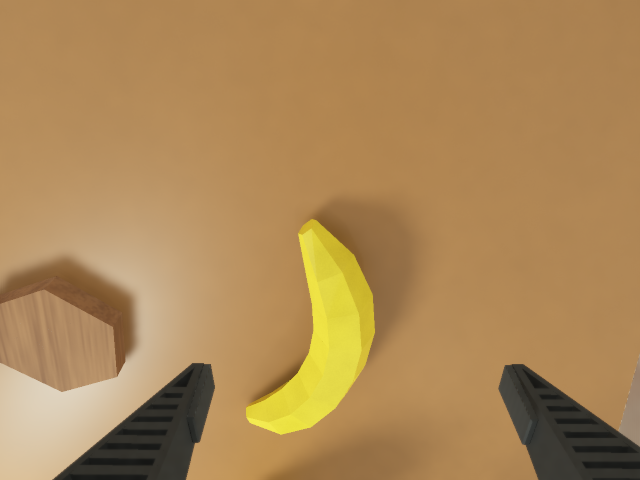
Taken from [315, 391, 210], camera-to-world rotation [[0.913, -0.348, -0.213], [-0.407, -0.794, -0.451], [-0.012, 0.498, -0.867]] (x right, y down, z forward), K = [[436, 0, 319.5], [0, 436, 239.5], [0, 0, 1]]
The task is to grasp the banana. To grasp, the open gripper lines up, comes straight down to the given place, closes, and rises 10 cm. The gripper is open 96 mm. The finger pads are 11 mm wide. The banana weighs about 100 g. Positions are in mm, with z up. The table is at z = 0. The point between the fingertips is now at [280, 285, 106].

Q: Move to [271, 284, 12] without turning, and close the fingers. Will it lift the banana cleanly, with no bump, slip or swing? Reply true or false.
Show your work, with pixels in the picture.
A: Open fingertips: [240, 243] and [423, 243]
Their height above the table: 12 mm
Way in: clear.
The fingers overlap it by 9 mm from their tips.
They meet a corner or a slope.
That's too steep for friction to hold.
Answer: false

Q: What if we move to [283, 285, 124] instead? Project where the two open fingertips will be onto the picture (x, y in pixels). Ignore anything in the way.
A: [209, 418] and [534, 420]

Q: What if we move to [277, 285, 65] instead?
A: [229, 302] and [460, 302]

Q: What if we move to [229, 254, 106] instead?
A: [141, 462] and [387, 463]
